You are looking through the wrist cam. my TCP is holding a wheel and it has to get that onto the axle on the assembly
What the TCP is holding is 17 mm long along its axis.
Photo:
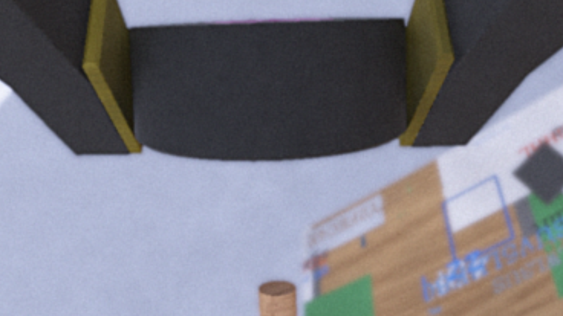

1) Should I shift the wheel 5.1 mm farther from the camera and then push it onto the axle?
No. That move goes the wrong way. Move the wheel 5.1 mm closer to the camera. Then guide it straight on.
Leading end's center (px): x=271, y=132
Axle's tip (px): x=277, y=287
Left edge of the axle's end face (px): x=257, y=288
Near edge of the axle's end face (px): x=277, y=296
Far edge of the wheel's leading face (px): x=270, y=112
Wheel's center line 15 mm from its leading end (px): x=267, y=31
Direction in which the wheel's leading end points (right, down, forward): [0.03, 0.99, 0.16]
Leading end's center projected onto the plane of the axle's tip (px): x=276, y=274
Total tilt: 1 degree
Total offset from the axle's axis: 5.1 mm
